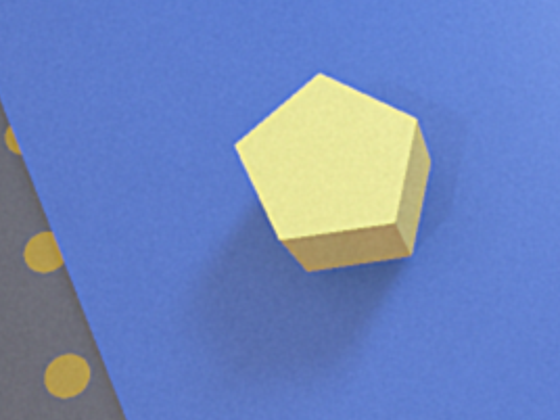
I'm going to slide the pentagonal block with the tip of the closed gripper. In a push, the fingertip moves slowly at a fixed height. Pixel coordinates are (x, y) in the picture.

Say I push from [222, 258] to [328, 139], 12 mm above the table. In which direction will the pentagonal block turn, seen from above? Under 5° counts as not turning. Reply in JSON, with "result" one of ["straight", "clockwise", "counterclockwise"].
{"result": "clockwise"}
